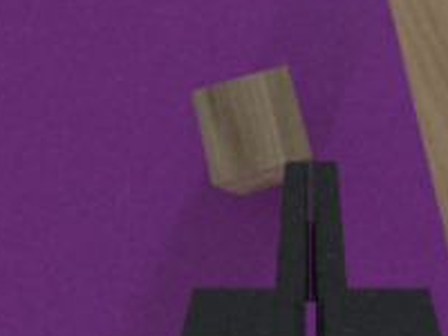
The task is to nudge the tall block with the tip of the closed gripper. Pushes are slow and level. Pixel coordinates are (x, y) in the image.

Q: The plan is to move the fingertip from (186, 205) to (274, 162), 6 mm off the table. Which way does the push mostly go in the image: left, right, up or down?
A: right

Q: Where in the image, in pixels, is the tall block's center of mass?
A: (261, 139)

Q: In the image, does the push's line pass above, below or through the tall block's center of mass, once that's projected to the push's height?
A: Below it

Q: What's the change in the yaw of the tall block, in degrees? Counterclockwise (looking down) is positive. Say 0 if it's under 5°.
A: 21
